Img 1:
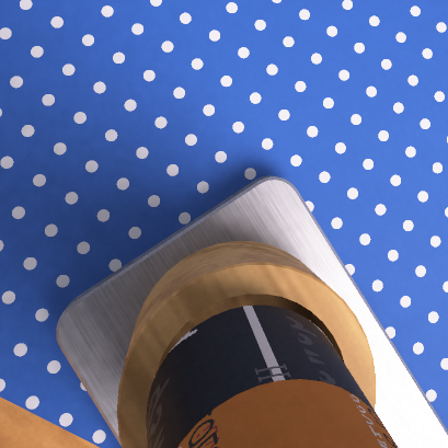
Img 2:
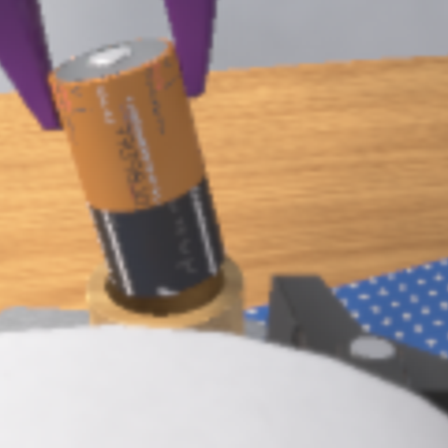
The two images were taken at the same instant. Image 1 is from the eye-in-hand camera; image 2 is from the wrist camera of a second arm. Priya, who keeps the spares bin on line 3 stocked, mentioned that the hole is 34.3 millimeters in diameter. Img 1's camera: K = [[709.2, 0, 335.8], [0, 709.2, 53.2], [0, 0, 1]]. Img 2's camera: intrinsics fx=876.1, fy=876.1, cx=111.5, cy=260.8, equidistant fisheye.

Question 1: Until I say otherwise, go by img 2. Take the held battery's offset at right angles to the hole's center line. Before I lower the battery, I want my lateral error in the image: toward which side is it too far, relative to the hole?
The right.
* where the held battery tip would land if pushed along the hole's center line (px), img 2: (169, 280)
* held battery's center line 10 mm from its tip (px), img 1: (259, 435)
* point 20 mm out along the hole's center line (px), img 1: (265, 441)
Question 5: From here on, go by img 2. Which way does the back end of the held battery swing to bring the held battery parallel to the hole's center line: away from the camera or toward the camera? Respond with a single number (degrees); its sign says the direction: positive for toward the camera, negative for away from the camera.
4
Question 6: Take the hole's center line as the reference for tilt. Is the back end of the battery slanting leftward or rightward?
It slants leftward.
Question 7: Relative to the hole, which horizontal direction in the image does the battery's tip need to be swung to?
Left
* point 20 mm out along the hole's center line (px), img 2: (160, 219)
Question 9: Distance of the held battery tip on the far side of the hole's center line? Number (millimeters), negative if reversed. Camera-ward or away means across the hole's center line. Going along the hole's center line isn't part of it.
0.3
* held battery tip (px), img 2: (168, 265)
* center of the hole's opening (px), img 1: (251, 396)
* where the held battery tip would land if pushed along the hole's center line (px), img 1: (245, 392)
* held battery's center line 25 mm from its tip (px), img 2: (146, 185)
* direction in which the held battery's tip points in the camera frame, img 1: [-0.28, -0.04, 0.96]
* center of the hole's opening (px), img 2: (165, 281)
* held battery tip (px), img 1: (248, 402)
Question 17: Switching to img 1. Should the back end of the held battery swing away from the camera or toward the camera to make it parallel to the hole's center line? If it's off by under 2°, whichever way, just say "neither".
toward
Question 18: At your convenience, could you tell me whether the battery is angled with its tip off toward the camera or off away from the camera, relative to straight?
Toward
